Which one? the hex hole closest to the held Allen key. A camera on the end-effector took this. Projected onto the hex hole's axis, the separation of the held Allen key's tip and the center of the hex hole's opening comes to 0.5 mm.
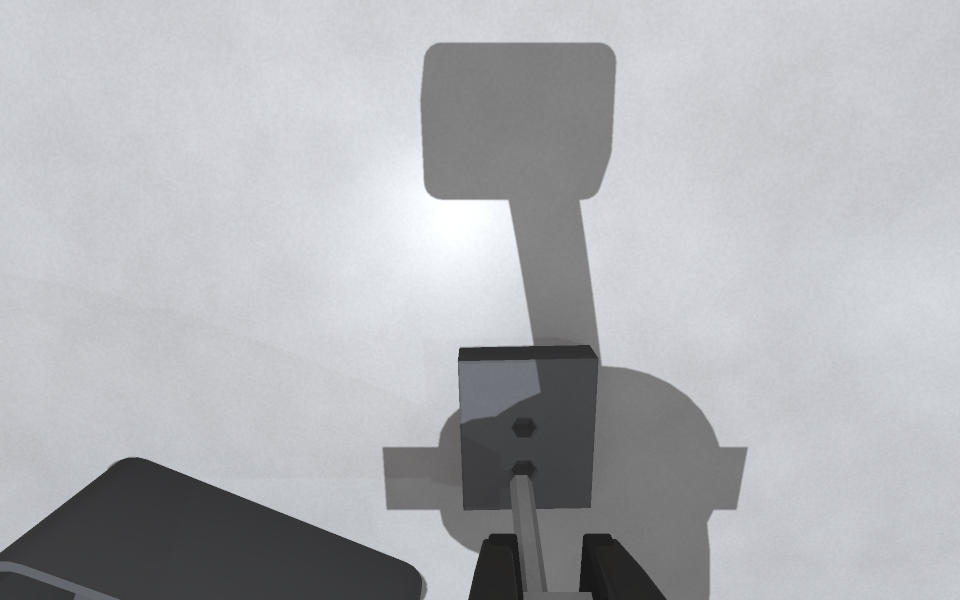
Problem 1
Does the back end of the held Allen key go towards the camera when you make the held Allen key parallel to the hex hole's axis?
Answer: Yes

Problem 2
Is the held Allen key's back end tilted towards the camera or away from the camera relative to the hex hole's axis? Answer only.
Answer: Away

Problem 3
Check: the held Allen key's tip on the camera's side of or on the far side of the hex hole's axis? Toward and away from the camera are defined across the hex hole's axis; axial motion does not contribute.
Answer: Far side

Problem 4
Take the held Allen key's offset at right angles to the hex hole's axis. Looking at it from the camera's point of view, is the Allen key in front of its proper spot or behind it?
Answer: behind

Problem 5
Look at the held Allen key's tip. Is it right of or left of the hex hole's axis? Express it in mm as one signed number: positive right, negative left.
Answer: -1

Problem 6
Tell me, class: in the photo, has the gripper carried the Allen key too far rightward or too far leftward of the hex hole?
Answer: It has carried it too far leftward.

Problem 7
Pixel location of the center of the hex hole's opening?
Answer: (523, 471)

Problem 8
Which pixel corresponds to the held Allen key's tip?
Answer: (520, 481)

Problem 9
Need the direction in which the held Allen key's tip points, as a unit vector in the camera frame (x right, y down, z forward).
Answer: [0.00, -0.41, 0.91]

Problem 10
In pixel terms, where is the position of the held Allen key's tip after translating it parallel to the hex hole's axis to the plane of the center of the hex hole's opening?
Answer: (520, 480)

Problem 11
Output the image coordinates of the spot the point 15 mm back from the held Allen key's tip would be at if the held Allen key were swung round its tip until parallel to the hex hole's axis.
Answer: (526, 525)

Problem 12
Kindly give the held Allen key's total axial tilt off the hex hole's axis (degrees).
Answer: 9
